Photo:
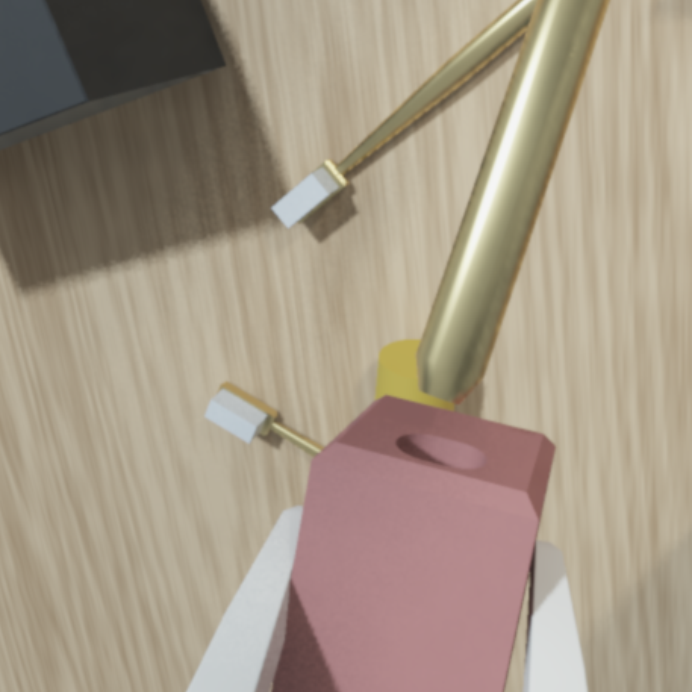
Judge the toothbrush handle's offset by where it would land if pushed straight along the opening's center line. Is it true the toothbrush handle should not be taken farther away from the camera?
No

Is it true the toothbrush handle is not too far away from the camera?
Yes

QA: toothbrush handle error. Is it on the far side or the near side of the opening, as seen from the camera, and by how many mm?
Near side, 1 mm

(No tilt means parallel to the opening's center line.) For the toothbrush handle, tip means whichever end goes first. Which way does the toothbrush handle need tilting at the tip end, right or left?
Right

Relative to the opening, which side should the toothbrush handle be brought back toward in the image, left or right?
Right

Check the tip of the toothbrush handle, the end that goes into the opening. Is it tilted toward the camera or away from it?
Toward the camera

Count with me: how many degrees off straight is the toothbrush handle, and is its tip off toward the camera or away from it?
13 degrees, toward the camera.
